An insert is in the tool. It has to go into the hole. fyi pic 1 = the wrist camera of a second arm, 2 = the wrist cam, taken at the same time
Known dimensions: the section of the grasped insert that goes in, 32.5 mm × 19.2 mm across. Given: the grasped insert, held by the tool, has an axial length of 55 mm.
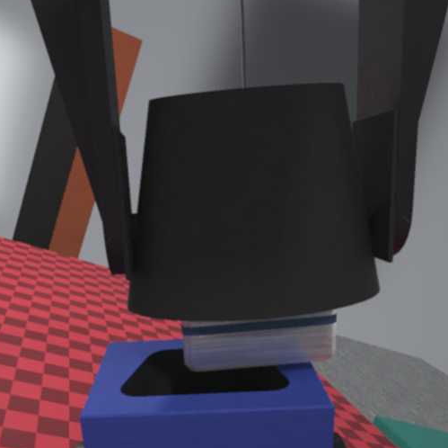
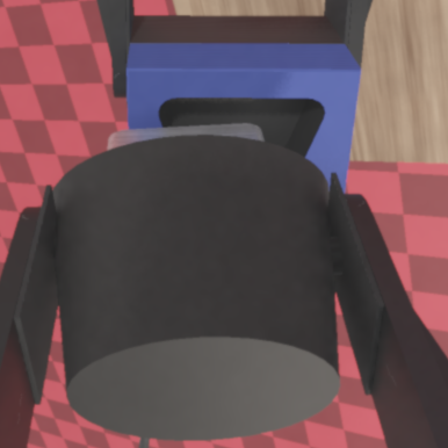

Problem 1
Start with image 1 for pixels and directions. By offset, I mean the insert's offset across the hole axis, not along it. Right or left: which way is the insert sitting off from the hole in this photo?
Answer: right
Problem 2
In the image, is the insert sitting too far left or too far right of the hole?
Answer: Right
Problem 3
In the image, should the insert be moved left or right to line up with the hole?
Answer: Left
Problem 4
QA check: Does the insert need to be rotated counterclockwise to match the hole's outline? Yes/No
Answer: No
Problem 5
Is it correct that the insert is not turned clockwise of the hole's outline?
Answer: Yes
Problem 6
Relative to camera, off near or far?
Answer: Far
